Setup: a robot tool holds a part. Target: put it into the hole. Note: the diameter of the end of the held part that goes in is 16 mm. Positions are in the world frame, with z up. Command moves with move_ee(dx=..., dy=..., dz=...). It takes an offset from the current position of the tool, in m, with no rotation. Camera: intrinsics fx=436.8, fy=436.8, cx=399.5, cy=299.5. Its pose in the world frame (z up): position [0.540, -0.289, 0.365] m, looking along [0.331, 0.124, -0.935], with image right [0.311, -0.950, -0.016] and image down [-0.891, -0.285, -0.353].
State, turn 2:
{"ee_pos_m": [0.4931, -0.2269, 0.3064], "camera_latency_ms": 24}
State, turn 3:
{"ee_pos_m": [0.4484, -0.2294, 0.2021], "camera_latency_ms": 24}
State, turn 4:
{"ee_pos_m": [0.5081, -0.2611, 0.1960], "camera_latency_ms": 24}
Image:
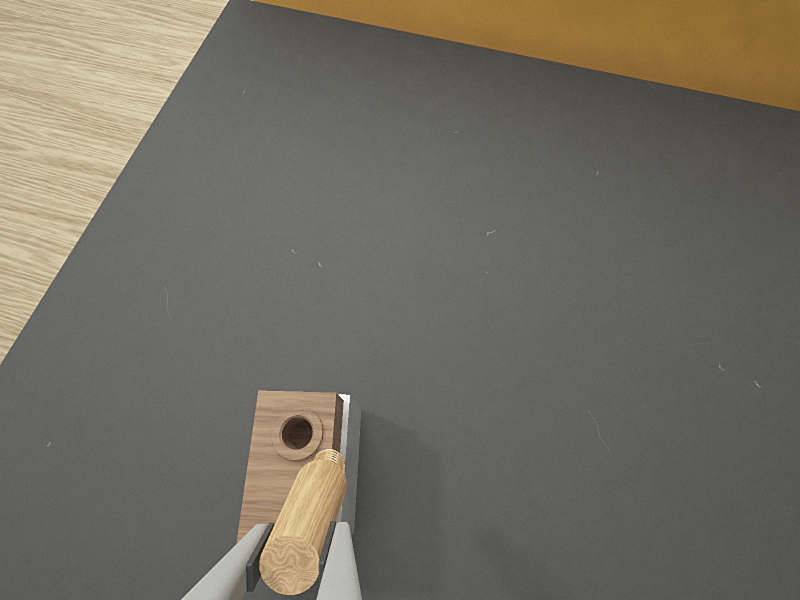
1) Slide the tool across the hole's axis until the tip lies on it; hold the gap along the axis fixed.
move_ee(dx=0.0081, dy=0.0283, dz=0.0000)
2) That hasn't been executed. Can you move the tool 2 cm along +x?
move_ee(dx=0.0200, dy=0.0000, dz=0.0000)
